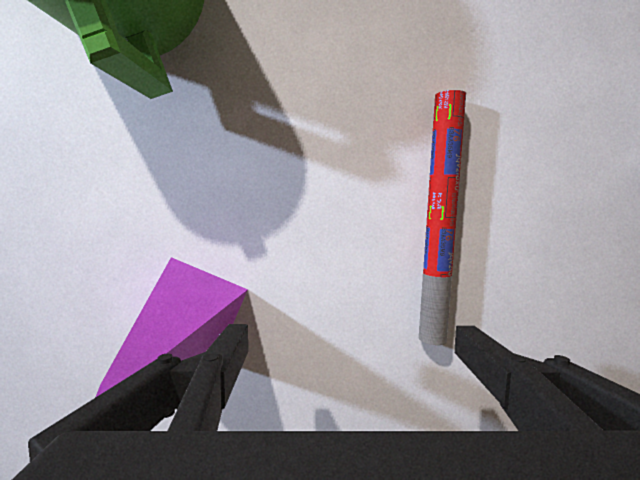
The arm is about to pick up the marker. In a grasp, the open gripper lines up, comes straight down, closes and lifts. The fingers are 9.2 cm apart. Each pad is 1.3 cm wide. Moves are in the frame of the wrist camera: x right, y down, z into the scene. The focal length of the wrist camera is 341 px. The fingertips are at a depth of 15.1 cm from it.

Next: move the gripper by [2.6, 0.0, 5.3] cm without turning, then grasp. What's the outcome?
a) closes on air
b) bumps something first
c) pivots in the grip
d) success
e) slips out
d

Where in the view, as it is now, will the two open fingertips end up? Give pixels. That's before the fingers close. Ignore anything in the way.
[310, 312] and [463, 313]

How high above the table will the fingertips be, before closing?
0.5 cm
